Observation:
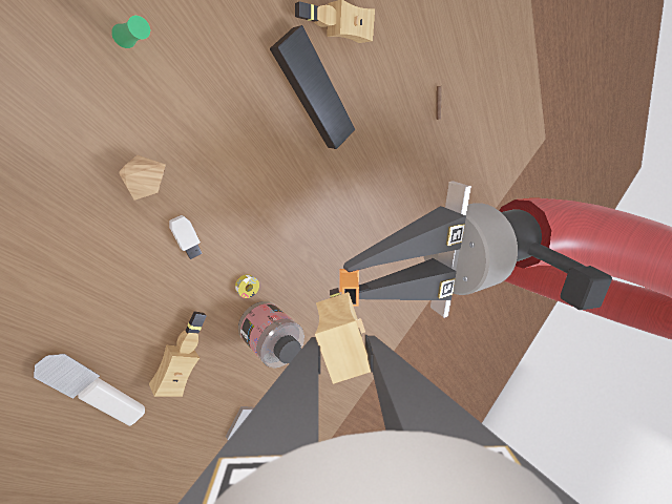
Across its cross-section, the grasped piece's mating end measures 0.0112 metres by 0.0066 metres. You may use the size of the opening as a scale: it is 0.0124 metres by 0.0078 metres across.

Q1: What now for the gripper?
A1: Swing the grasped piece's tail end 3.1 degrees to the left and 13.8 degrees away from the viewer, pivoting on its leading end. Twist it 17.5 degrees clockwise, as seen from its tail end. Shift the grasped piece 10.4 mm to the right and 4.9 mm away from the viewer. Then slide it straight in.
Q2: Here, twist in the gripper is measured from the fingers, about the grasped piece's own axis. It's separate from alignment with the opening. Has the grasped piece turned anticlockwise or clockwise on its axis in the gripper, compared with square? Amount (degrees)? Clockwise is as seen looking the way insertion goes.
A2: 17.5 degrees anticlockwise
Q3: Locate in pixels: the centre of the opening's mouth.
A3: [350, 296]
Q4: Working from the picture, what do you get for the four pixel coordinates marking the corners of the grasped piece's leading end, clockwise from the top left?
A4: [329, 290], [338, 287], [342, 300], [334, 303]
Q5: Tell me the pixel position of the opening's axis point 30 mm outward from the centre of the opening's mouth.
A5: [352, 321]
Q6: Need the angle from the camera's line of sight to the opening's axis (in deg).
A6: 33.1
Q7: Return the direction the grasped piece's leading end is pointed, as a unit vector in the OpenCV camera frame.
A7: [-0.05, -0.21, 0.98]
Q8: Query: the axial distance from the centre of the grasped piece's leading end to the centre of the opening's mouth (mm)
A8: 5.3
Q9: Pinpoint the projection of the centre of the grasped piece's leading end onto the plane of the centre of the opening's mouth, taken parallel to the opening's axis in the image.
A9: [336, 291]
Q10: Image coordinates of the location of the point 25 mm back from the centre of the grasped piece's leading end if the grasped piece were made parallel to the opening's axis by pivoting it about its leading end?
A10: [336, 316]
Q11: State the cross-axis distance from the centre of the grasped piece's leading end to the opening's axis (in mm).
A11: 11.5
